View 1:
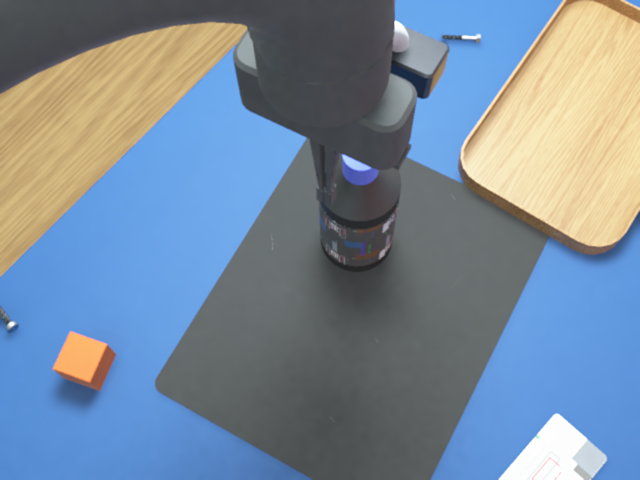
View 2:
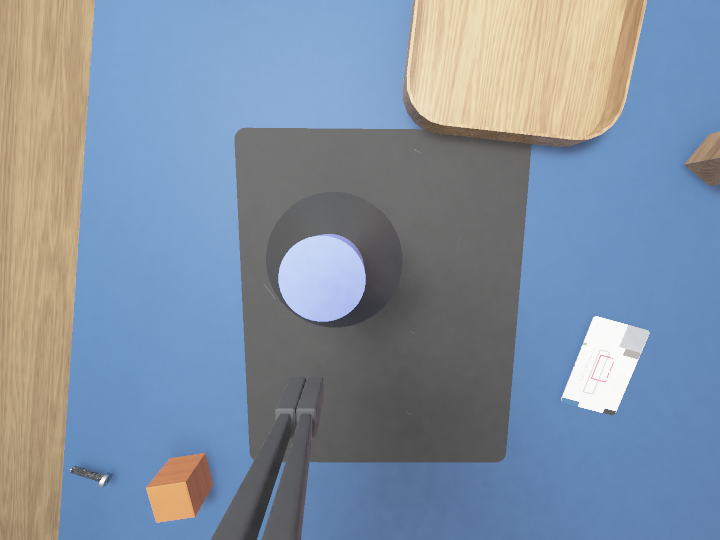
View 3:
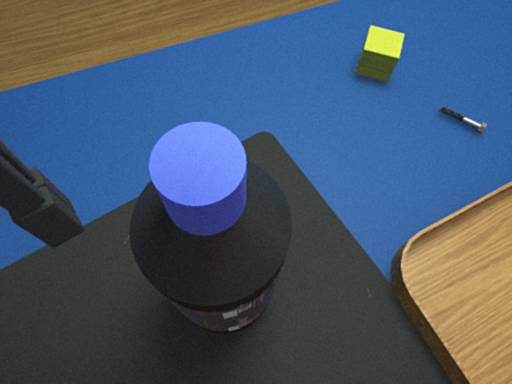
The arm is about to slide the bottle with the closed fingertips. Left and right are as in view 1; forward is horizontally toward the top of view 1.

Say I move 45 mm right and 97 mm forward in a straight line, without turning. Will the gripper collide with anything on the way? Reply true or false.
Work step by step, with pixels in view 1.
Path of the gripper's tip: [326, 198] to [385, 83]
Height above the table: 159 mm to 159 mm
After 24 mm, a finger hits the bottle at [349, 169].
Answer: true
